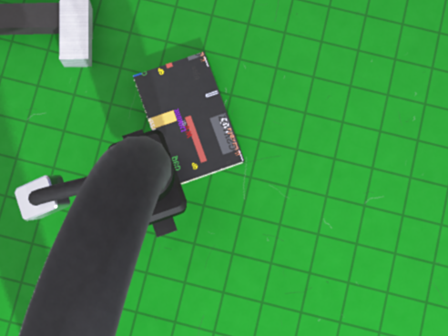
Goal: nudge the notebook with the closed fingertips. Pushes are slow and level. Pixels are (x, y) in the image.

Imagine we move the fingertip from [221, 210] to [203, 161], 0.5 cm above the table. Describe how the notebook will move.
It slides along with almost no turn.
